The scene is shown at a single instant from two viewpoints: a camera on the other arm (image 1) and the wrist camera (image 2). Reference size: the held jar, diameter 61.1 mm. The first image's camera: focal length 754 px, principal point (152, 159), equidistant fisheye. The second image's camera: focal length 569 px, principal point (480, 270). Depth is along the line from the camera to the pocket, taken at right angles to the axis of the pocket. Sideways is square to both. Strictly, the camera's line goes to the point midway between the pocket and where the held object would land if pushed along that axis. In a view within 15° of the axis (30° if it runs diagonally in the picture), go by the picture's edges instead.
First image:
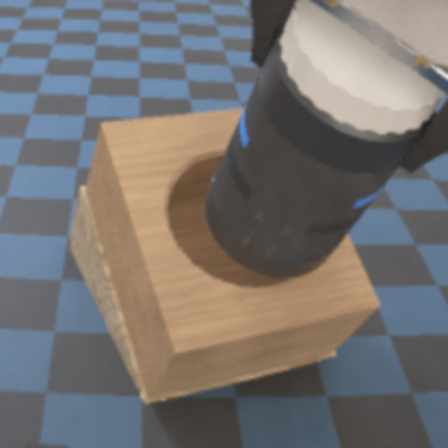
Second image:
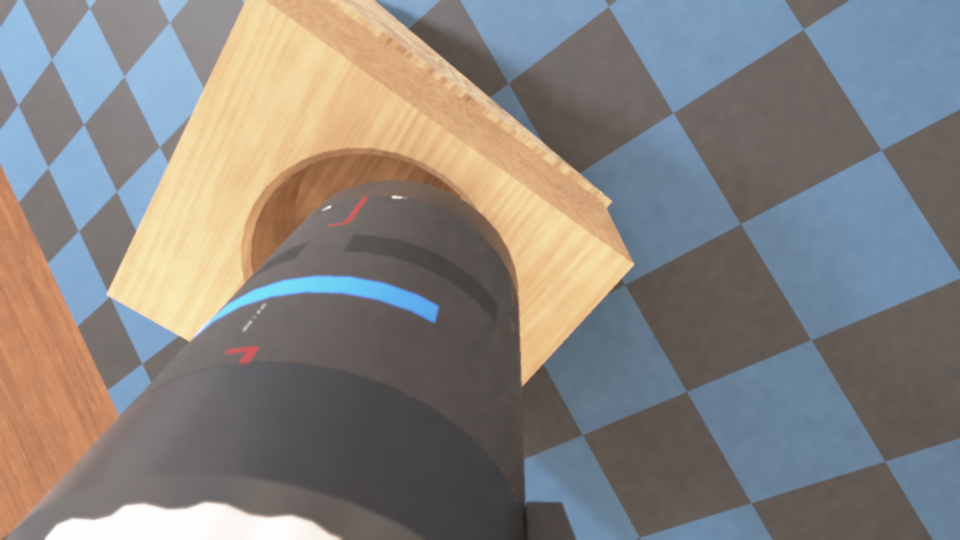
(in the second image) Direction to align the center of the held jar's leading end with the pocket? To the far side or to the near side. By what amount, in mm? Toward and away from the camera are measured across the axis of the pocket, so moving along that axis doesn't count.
Far side, 5.7 mm
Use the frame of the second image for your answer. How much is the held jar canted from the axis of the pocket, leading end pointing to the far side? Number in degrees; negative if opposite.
-1
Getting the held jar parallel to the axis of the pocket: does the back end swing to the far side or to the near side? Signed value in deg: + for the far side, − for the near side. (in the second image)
-1
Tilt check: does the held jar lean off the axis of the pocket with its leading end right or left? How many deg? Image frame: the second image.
0°
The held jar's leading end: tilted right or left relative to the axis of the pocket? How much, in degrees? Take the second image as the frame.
0°
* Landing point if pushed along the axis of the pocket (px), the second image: (408, 275)
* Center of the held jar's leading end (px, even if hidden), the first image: (271, 218)
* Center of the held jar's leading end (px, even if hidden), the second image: (403, 289)
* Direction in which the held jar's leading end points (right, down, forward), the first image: [-0.19, 0.58, 0.79]
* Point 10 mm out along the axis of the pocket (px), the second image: (362, 294)
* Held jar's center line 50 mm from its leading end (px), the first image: (312, 150)
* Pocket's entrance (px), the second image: (370, 278)
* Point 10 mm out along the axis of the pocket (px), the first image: (251, 203)
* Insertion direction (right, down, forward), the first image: [-0.20, 0.59, 0.78]
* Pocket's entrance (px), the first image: (244, 215)
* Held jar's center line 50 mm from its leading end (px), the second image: (358, 411)
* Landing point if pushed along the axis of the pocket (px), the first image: (265, 228)
